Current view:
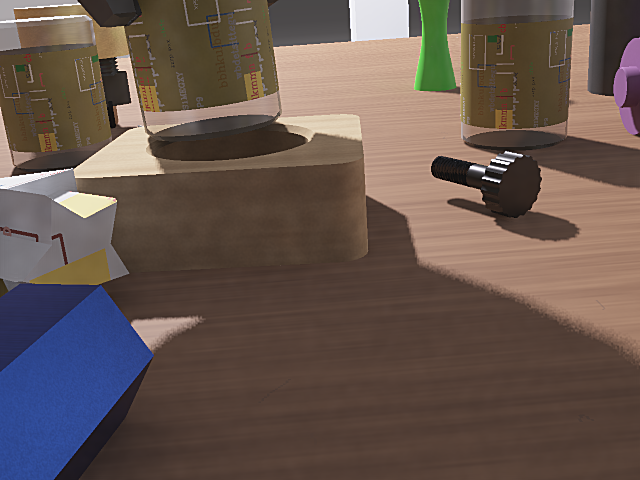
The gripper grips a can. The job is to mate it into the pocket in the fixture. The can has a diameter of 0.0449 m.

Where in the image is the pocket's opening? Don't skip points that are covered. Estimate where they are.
[231, 140]

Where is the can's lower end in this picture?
[215, 127]

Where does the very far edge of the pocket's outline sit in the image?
[228, 126]

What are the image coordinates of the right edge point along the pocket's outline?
[307, 133]

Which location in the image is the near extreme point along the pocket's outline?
[233, 157]

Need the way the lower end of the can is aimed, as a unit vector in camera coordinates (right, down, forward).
[0.12, 0.94, 0.33]

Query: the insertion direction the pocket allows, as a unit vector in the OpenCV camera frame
[0.07, 0.94, 0.34]

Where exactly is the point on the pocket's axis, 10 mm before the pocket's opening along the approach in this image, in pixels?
[227, 107]

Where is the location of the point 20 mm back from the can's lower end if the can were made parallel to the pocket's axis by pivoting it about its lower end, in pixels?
[208, 64]

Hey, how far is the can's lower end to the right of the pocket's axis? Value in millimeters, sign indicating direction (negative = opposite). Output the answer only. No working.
-4.5

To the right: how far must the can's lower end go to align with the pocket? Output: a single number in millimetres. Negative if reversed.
4.5

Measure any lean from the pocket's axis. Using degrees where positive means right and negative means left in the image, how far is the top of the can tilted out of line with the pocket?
-3°

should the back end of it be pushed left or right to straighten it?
right

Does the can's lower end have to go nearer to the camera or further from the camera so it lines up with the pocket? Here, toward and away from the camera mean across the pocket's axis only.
nearer

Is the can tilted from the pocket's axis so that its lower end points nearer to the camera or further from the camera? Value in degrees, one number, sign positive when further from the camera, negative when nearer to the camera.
-1
